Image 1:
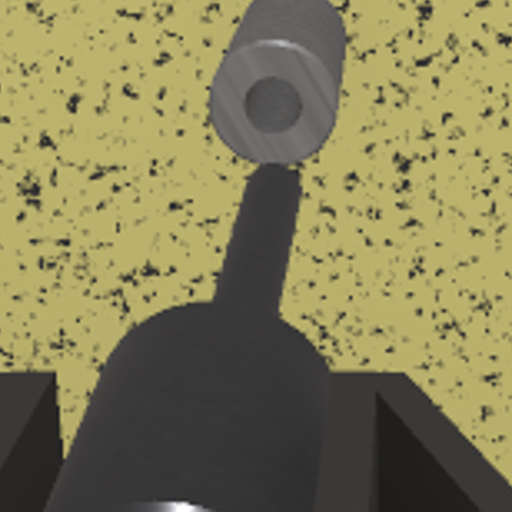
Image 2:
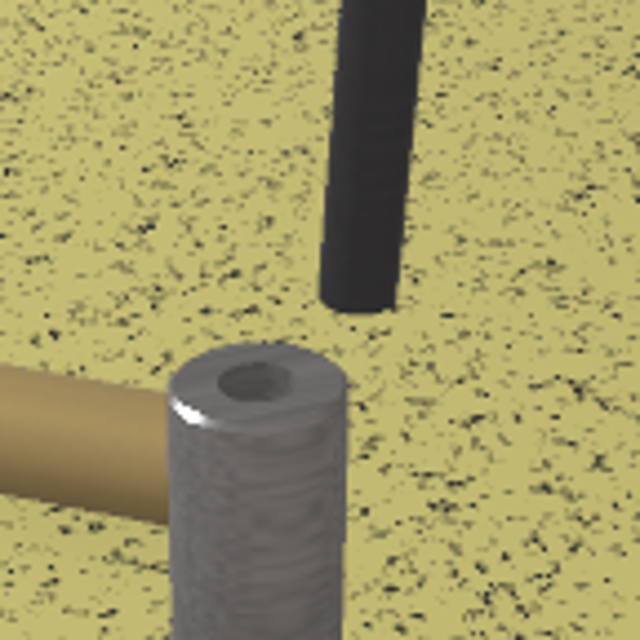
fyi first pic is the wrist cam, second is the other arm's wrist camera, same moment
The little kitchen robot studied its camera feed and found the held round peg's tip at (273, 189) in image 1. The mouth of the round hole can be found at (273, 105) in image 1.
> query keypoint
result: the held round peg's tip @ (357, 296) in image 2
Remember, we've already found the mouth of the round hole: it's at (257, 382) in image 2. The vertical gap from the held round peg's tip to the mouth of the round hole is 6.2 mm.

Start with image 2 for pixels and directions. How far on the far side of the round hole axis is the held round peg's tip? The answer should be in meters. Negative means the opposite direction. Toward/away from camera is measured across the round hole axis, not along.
-0.0005
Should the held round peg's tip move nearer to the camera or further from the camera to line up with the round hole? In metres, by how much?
0.0005 m further
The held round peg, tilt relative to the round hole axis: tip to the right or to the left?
Left
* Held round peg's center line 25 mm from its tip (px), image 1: (247, 297)
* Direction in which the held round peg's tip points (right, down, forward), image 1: [0.00, -0.40, 0.92]
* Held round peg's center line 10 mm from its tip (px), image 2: (370, 144)
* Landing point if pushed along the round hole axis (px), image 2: (354, 385)
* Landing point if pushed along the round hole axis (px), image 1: (278, 171)
